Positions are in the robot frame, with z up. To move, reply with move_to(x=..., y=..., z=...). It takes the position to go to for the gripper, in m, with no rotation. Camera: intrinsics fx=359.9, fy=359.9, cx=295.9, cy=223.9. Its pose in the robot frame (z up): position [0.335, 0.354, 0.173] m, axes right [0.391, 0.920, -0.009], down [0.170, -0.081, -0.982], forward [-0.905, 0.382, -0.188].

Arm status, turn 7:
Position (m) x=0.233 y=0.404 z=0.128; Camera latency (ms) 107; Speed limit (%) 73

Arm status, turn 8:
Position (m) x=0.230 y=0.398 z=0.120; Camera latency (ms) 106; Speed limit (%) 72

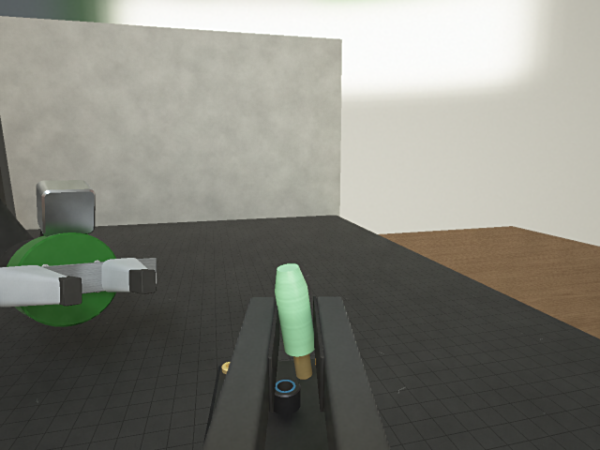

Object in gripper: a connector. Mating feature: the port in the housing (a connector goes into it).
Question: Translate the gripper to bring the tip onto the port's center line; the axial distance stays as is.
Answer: move_to(x=0.218, y=0.395, z=0.120)
